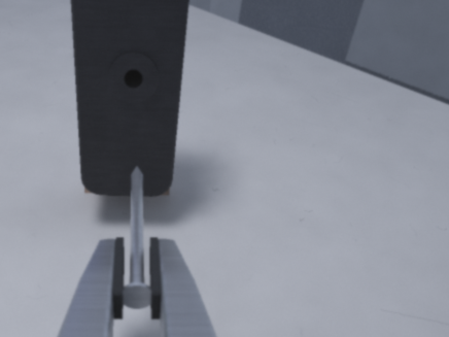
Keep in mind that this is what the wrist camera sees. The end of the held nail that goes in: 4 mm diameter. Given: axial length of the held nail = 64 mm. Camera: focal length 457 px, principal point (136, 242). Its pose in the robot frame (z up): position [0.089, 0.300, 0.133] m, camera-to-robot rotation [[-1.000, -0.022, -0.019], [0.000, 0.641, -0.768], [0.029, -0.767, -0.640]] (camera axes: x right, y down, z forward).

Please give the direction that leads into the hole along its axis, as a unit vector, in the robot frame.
[0.00, -1.00, 0.00]
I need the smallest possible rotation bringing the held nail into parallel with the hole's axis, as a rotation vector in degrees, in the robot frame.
[0, 0, 0]
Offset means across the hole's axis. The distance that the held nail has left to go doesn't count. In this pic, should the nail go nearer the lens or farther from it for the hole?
Nearer
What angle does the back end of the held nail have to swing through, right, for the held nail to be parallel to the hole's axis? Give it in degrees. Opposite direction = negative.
0
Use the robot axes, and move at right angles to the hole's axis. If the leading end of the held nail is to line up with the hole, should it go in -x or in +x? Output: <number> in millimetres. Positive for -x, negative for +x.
-2
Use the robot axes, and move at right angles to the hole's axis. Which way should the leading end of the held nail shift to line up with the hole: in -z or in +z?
+z
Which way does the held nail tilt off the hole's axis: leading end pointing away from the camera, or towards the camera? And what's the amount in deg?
0°
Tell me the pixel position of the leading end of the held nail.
(136, 166)
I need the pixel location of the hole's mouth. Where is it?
(133, 78)
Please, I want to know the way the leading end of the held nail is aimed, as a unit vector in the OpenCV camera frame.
[0.00, -0.64, 0.77]
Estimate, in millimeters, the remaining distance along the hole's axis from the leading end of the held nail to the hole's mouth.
12 mm
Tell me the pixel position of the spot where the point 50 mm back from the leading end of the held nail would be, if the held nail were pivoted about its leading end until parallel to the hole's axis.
(136, 259)
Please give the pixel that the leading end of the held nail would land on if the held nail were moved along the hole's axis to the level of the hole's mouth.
(136, 150)
